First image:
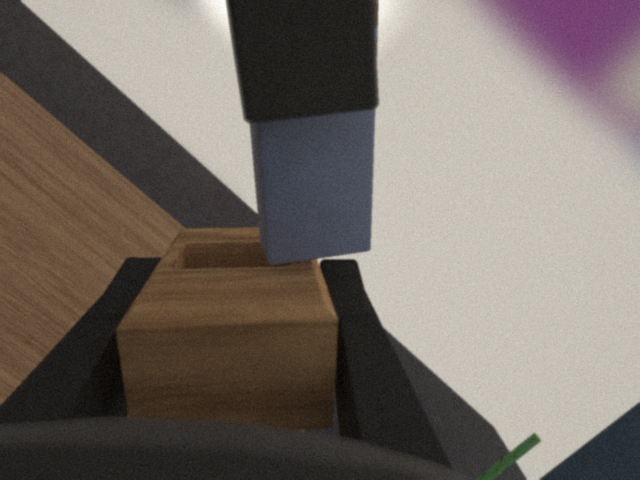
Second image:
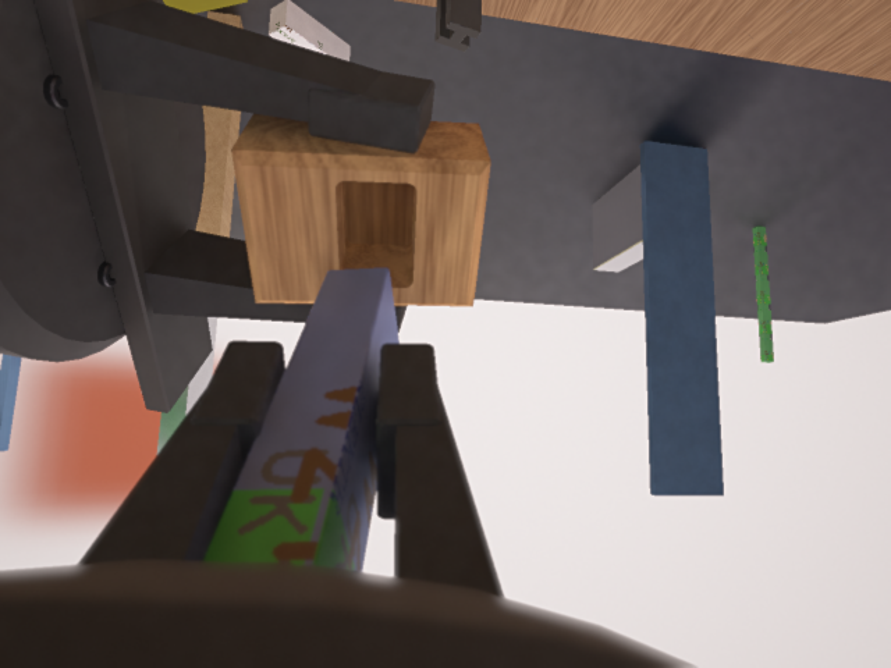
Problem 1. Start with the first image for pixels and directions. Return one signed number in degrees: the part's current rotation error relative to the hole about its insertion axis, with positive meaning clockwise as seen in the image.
-8
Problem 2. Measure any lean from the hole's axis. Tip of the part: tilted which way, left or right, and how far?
3° to the right
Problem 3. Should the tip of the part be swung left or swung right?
It should be swung left.
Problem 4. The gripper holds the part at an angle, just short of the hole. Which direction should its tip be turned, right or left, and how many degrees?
Left, 3 degrees
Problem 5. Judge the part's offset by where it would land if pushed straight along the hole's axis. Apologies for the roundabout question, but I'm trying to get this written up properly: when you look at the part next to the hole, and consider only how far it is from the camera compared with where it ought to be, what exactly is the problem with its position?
It's too close to the camera
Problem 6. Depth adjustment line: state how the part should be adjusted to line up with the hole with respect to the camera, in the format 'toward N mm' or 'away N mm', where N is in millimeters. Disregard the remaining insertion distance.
away 1.7 mm
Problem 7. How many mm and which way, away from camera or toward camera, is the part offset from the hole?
1.7 mm toward the camera.
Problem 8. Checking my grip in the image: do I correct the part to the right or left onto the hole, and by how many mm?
Left, 14.3 mm
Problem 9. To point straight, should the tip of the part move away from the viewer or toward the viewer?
toward
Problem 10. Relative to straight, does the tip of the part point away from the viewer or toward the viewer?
away
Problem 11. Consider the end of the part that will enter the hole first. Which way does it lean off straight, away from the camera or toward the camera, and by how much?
Away from the camera, 6°
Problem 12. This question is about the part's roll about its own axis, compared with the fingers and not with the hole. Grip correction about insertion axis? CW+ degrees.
+8°
